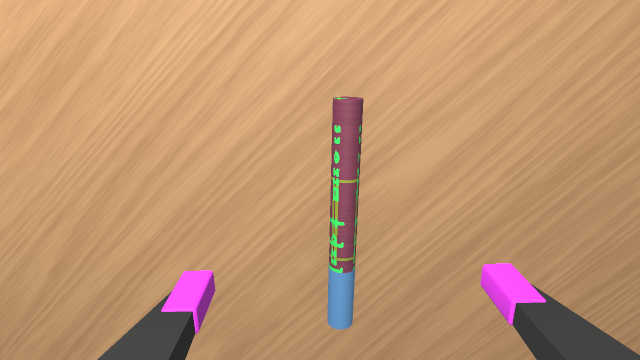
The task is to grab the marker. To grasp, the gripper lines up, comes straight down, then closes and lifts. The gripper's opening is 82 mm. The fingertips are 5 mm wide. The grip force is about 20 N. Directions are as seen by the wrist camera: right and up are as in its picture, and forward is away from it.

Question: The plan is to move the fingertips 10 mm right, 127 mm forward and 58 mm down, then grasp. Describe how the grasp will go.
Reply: It's held firmly, and lifts cleanly.
